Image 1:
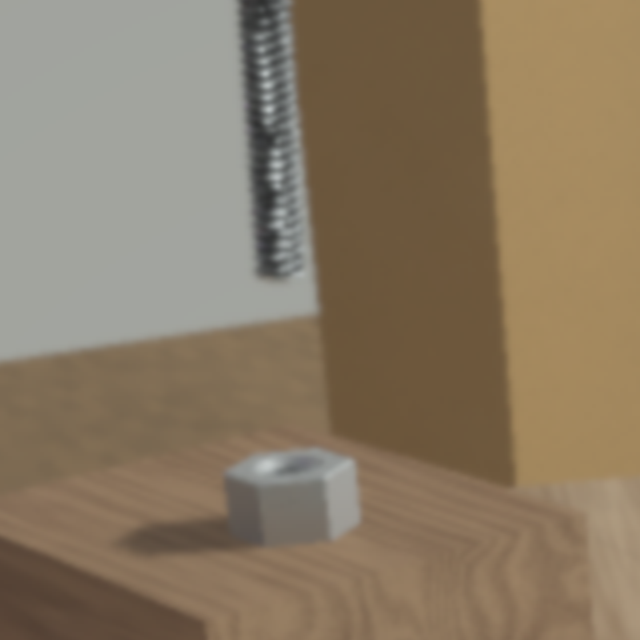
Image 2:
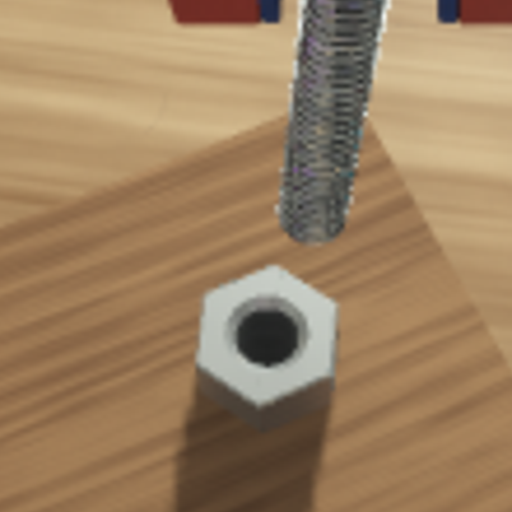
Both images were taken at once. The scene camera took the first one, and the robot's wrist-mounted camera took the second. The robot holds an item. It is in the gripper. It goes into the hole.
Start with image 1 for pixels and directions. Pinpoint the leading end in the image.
(280, 274)
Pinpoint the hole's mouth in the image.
(288, 465)
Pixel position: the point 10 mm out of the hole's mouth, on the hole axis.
(281, 401)
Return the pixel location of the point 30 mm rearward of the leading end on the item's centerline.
(267, 66)
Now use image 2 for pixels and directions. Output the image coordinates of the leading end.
(312, 216)
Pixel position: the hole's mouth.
(266, 333)
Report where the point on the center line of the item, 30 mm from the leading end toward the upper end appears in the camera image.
(335, 61)
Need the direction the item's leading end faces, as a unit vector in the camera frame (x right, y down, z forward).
[-0.13, 0.61, 0.78]
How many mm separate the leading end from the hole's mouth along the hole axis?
30 mm
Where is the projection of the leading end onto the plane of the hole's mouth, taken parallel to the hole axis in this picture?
(317, 324)
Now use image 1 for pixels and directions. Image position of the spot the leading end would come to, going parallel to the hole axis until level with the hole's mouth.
(302, 474)
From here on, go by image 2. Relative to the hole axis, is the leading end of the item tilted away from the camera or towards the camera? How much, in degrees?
Towards, 1°
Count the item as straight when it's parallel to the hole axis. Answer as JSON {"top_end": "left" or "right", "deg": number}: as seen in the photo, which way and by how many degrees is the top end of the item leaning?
{"top_end": "right", "deg": 5}
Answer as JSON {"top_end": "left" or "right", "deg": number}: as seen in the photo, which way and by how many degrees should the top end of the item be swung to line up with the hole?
{"top_end": "left", "deg": 5}
